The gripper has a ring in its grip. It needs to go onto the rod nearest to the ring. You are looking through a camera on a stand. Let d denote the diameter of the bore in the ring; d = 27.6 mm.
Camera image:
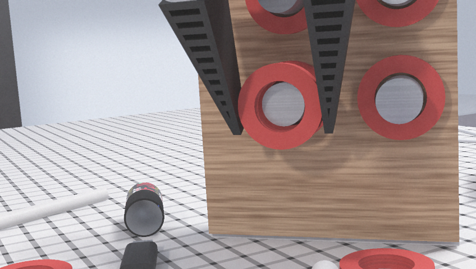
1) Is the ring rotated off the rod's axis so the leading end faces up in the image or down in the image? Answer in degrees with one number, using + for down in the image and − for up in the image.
0.0
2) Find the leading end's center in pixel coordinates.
[282, 105]
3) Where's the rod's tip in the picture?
[283, 104]
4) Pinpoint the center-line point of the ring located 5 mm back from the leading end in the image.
[280, 106]
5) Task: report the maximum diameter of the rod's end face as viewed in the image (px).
43
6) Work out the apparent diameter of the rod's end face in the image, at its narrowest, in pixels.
42
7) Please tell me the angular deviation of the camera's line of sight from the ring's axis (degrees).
14.5
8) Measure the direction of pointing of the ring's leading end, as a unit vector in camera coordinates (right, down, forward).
[0.29, -0.15, 0.94]
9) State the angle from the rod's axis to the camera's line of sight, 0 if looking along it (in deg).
14.3
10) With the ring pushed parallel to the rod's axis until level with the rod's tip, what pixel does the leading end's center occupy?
[283, 104]
